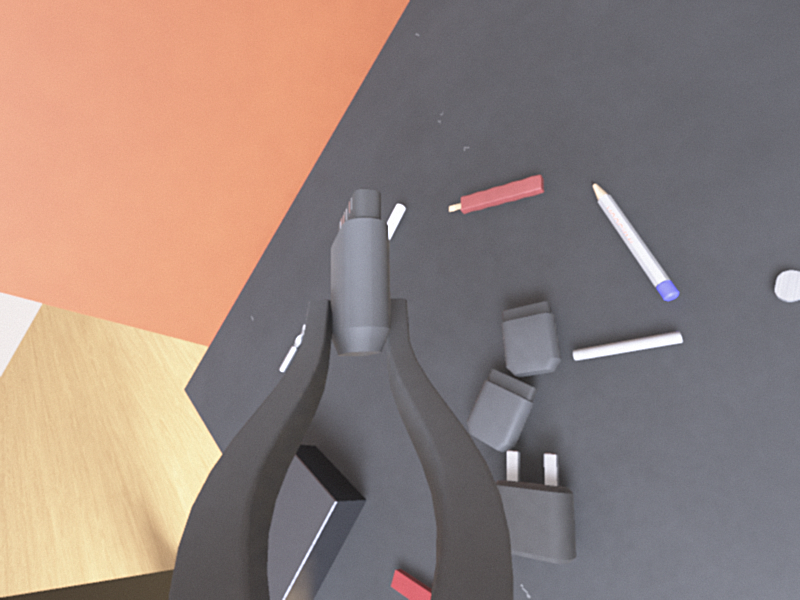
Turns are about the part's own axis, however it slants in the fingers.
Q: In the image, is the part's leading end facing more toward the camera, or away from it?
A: away

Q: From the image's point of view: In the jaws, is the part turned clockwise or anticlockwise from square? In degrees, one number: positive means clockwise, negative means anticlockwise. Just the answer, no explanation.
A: 15

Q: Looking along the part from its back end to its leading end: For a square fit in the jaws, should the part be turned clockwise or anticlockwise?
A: anticlockwise
